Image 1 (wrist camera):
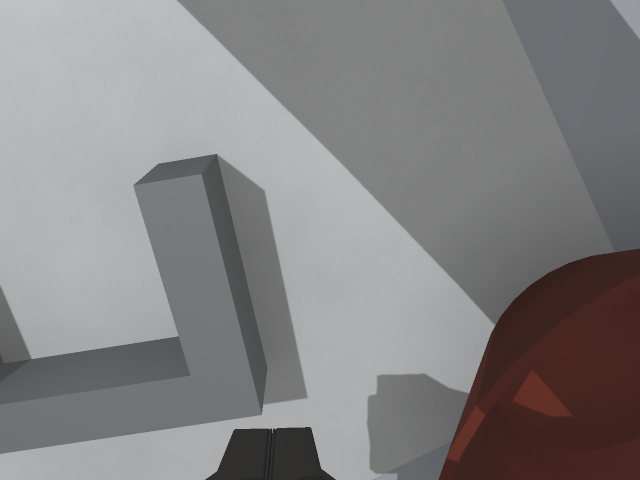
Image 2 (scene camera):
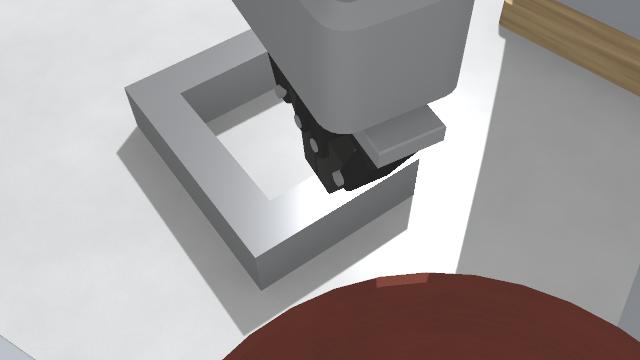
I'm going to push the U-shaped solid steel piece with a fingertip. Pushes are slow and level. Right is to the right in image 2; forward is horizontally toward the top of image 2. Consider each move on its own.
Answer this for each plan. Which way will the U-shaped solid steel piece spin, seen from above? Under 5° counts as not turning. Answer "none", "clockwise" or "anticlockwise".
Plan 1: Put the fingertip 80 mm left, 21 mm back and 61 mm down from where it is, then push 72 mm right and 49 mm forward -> anticlockwise
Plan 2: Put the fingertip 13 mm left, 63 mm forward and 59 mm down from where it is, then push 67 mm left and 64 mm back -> clockwise
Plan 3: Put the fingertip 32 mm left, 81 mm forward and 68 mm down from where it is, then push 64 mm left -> anticlockwise
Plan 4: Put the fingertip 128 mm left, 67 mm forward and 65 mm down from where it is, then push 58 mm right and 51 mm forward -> clockwise
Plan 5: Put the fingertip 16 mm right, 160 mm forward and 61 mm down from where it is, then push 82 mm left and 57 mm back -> anticlockwise
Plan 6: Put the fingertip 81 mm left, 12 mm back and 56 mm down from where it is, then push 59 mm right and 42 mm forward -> anticlockwise
